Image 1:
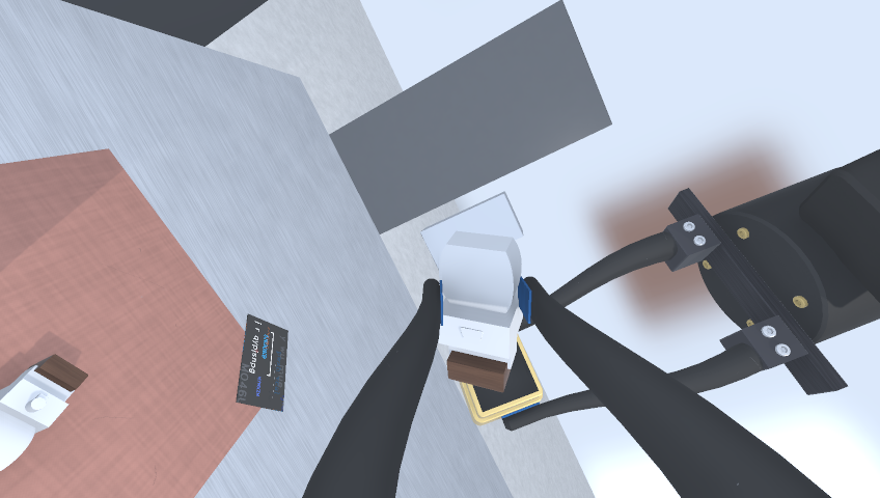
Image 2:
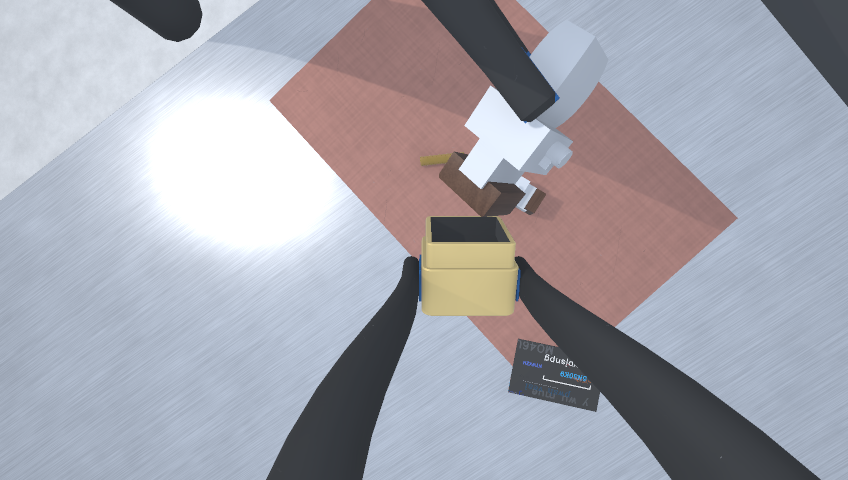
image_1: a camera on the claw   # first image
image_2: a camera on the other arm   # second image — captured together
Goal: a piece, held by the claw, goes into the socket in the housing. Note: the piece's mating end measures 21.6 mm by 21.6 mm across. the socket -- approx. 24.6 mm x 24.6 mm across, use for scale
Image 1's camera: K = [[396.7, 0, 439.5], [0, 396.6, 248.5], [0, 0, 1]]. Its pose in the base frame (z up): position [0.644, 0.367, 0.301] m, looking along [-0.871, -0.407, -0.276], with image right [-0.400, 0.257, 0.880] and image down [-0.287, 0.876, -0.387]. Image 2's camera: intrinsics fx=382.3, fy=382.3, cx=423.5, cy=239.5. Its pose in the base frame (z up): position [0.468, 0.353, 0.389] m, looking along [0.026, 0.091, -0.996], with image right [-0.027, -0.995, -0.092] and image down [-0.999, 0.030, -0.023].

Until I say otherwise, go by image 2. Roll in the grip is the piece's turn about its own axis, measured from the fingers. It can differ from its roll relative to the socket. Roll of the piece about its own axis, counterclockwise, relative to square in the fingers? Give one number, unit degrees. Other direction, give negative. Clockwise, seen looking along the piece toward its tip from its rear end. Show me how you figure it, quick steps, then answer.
Across its tip, its midline runs from (454, 179) to (494, 216)
Square in the fingers, that would run from (450, 179) to (497, 214)
So it's rolled about 23° clockwise
Final answer: -23
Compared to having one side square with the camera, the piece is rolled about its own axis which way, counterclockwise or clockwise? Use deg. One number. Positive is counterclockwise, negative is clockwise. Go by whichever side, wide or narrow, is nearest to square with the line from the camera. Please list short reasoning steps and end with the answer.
Across its tip, its midline runs from (454, 179) to (494, 216)
Square to the camera, that would run from (450, 179) to (497, 214)
So it's rolled about 22° clockwise
Final answer: -22
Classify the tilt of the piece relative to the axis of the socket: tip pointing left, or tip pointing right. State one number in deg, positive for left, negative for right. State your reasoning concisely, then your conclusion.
Tip at (473, 197)
50 mm back along its center line: (572, 62)
If it were straight, that would be at (482, 35)
The difference has a component of 91.5 px right
At about 3.45 px/mm, that's 91.5 / 3.45 = 26.5 mm
Its rear end leans asin(26.5 / 50) = 32° that way, so its tip points left
Final answer: 32
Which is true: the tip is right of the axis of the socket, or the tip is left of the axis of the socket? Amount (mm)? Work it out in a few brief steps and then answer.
Tip at (473, 197), socket at (466, 228)
Gap along the axis ≈ 9.4 mm
Pushed straight in, it lands at (472, 222)
Its miss has a component of 5.4 px right
Scale that way ≈ 2.87 px/mm
Offset = 5.4 / 2.87 = 1.9 mm
Final answer: 1.9 mm right
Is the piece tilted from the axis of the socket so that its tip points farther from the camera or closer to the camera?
Farther
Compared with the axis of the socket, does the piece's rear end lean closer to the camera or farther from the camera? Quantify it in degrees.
4 degrees closer
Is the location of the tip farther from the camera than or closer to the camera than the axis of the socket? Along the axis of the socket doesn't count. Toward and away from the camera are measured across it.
Farther
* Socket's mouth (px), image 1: (498, 371)
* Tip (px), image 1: (483, 366)
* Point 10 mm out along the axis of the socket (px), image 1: (501, 366)
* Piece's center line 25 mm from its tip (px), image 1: (481, 316)
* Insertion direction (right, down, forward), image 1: [0.04, 0.47, 0.88]
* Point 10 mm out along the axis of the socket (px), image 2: (468, 200)
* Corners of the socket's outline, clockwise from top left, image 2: (430, 217), (496, 217), (510, 242), (431, 242)
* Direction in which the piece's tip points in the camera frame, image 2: [-0.52, 0.74, 0.44]
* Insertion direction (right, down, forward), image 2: [0.00, 0.93, 0.37]
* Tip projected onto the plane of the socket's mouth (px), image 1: (482, 370)
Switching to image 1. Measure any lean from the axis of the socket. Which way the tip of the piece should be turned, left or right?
It should be turned to the left.
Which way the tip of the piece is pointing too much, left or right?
It points too much to the right.
